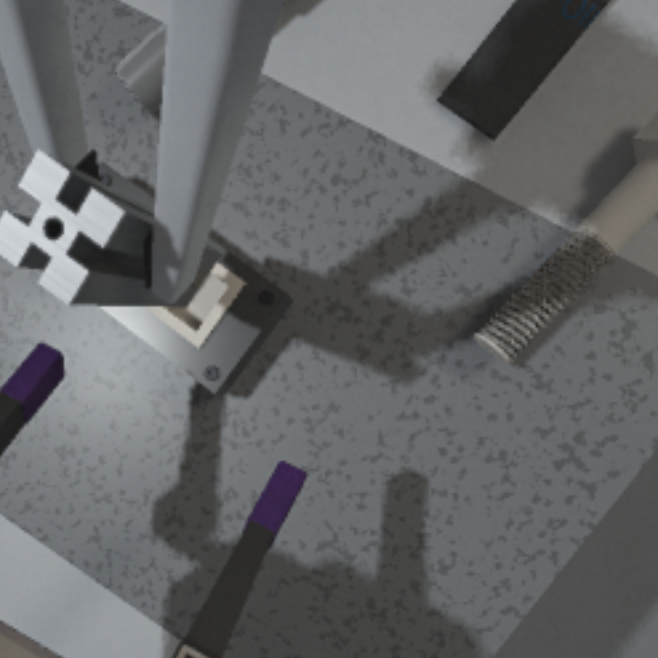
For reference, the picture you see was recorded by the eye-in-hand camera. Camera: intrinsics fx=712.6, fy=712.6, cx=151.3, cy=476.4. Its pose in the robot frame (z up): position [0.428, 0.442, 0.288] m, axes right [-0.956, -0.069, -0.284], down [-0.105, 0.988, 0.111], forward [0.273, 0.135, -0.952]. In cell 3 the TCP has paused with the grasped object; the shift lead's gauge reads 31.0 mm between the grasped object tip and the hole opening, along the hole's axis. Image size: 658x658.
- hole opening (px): (191, 293)
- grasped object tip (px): (179, 263)
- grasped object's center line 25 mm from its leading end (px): (161, 258)
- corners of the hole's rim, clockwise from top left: (185, 254), (229, 285), (196, 332), (154, 300)
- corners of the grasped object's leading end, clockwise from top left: (172, 219), (222, 254), (187, 307), (139, 272)
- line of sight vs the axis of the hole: 15 degrees
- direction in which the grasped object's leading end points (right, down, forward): [0.26, -0.22, 0.94]
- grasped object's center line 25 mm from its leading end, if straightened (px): (158, 248)
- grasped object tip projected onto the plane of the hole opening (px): (200, 278)

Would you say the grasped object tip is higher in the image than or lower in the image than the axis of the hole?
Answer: higher

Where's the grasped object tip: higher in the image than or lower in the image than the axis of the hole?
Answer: higher

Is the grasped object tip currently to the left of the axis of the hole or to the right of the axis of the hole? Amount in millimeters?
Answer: 3.6 mm right

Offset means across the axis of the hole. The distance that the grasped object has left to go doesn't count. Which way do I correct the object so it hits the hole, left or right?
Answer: left

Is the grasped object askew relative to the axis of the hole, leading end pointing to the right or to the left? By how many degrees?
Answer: 1 degree left

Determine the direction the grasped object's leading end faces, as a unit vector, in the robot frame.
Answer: [0.03, -0.11, -0.99]

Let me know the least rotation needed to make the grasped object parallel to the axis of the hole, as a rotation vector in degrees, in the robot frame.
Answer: [6, 2, 0]

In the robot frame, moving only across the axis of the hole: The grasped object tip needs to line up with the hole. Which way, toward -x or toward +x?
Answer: +x

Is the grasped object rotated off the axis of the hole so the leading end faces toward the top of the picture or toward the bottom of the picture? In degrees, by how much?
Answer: 6 degrees up

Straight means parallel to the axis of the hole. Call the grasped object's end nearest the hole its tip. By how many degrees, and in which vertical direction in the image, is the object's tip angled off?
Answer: 6° up

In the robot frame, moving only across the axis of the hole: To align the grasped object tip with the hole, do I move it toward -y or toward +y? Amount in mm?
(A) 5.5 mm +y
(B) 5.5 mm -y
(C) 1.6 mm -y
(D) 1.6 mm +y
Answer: A
